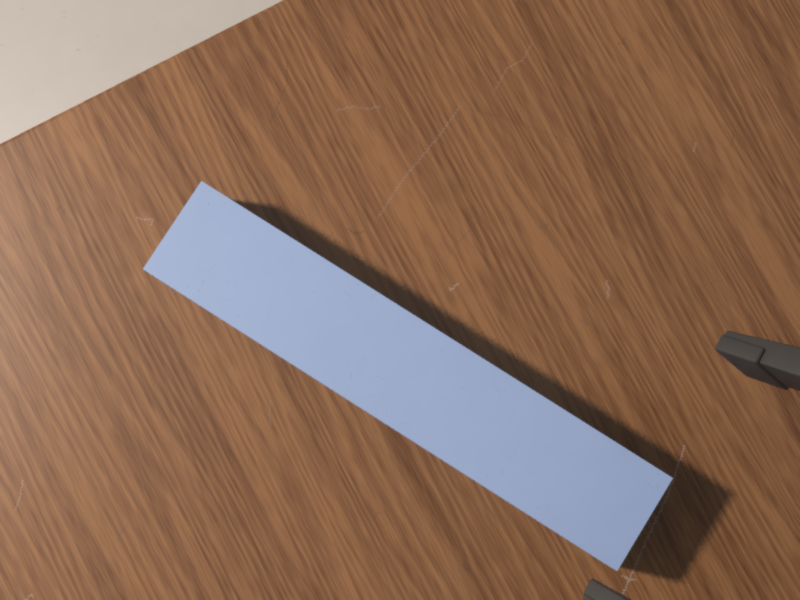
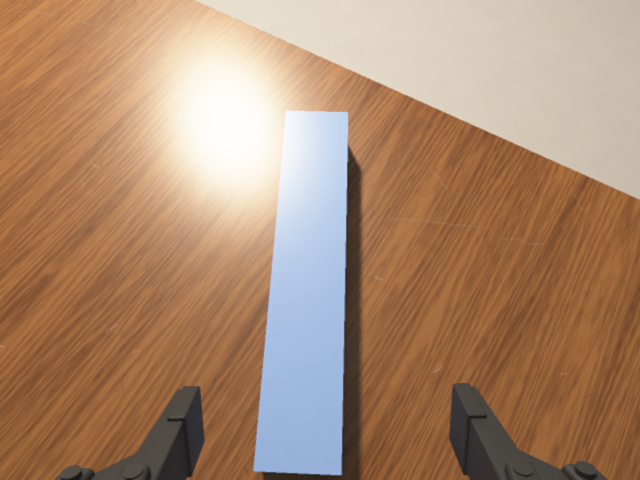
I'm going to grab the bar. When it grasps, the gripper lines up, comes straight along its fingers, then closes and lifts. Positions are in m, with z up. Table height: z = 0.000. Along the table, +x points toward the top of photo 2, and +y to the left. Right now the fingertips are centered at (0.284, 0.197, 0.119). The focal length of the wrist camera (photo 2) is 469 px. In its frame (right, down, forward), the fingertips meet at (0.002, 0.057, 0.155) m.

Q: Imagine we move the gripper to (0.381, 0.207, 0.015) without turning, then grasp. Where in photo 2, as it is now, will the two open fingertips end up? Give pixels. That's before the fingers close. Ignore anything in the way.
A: (244, 263) and (376, 262)

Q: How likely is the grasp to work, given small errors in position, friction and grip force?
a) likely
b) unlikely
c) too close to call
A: a
